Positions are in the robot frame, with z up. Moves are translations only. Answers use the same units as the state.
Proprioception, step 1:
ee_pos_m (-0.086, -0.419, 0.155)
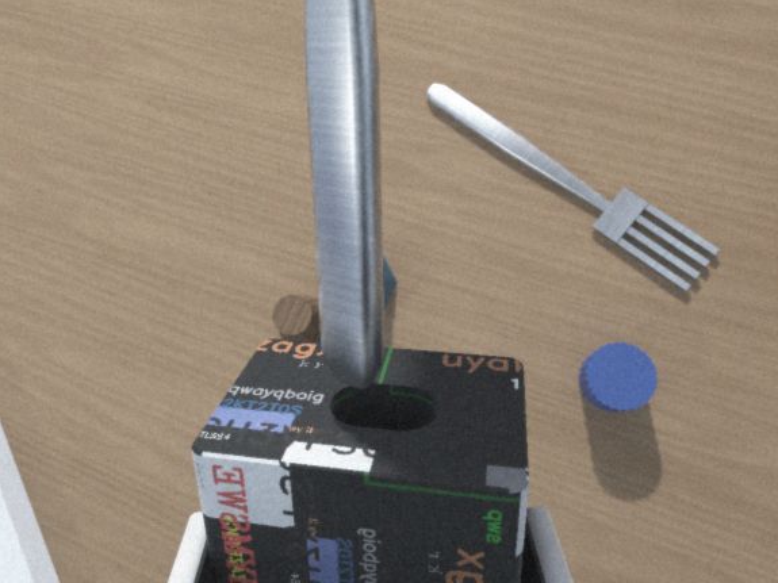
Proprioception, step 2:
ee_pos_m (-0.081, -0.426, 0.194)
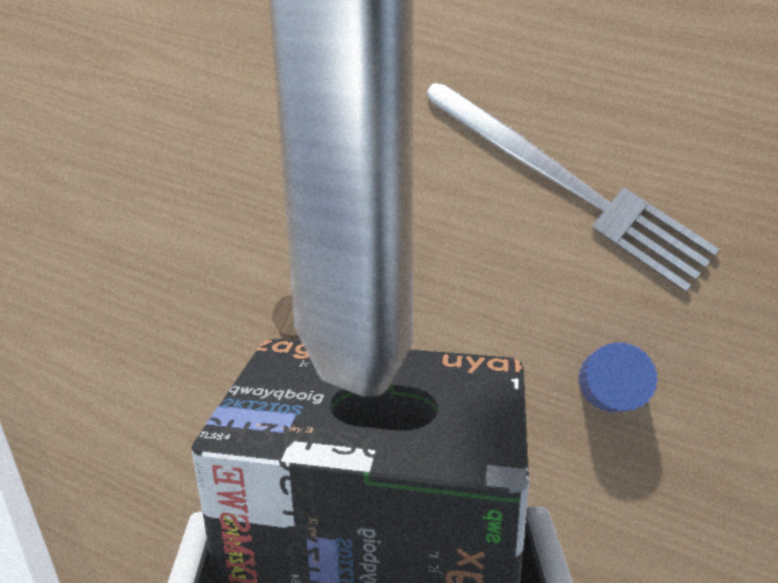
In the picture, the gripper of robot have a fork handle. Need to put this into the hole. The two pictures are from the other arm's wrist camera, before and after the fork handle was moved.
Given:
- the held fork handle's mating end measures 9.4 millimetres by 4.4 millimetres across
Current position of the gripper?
(-0.081, -0.426, 0.194)
